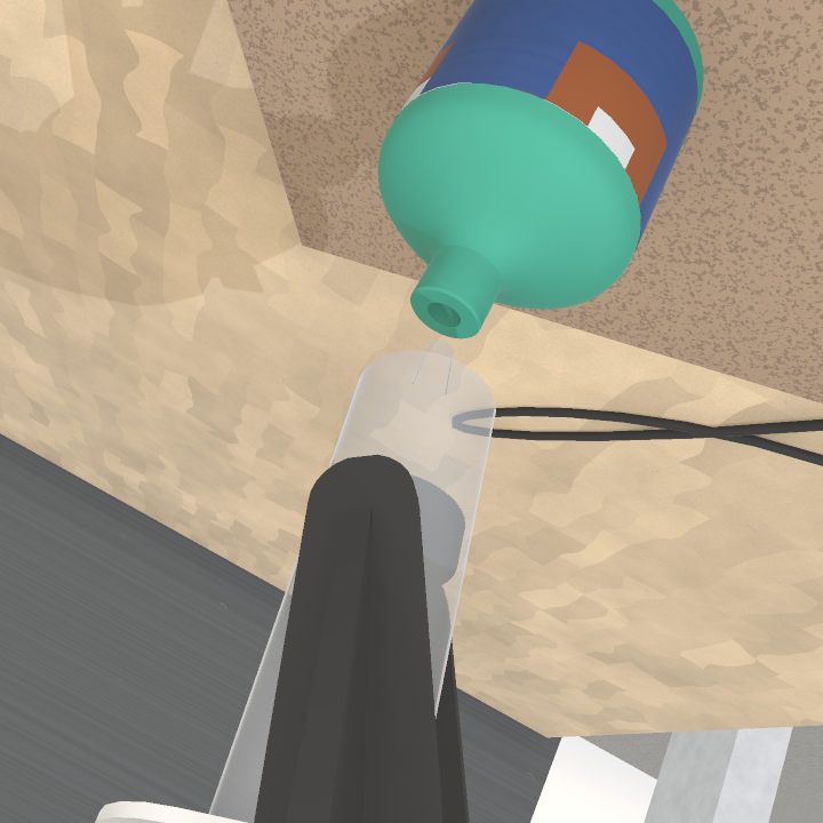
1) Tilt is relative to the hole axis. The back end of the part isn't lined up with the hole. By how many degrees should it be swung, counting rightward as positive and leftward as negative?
-9°
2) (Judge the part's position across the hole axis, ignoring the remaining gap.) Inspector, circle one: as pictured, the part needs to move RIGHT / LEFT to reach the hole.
Left
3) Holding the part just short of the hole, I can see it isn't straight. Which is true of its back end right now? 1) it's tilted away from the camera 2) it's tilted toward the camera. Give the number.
2
